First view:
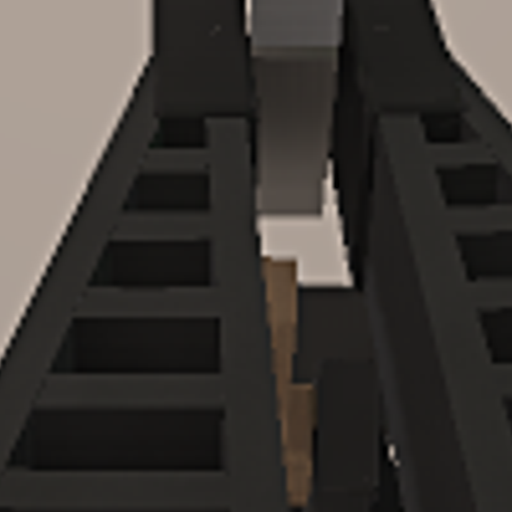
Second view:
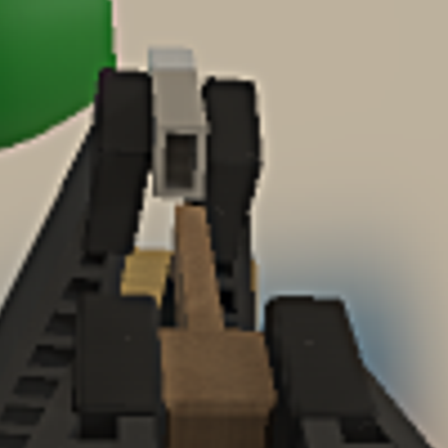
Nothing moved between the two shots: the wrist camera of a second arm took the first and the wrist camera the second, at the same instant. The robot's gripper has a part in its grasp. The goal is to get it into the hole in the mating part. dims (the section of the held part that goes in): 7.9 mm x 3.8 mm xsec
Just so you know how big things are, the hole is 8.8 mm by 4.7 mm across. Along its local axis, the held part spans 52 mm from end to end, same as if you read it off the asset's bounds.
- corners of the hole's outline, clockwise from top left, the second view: [165, 133], [198, 133], [194, 190], [162, 189]
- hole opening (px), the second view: [180, 162]

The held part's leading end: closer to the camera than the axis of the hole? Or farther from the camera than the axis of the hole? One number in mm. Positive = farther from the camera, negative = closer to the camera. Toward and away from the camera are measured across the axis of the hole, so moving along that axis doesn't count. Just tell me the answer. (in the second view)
0

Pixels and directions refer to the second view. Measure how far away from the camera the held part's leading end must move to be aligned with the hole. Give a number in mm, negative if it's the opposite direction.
0
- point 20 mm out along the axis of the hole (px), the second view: [187, 217]

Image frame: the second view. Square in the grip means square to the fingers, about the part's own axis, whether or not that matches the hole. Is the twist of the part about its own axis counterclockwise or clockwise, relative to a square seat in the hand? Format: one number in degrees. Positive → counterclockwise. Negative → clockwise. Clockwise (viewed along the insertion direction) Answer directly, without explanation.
0
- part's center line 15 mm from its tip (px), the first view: [275, 349]

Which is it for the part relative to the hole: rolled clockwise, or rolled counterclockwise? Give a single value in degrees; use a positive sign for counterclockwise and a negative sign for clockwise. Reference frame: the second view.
0
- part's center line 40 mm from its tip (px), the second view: [207, 391]

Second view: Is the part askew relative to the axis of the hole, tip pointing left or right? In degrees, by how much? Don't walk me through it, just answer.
0°
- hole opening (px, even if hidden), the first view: [285, 167]
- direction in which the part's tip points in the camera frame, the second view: [0.04, -0.30, 0.95]
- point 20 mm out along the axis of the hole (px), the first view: [278, 267]
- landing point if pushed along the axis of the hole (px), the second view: [178, 163]
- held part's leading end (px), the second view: [187, 233]
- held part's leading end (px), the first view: [279, 288]
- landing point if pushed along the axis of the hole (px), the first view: [287, 169]
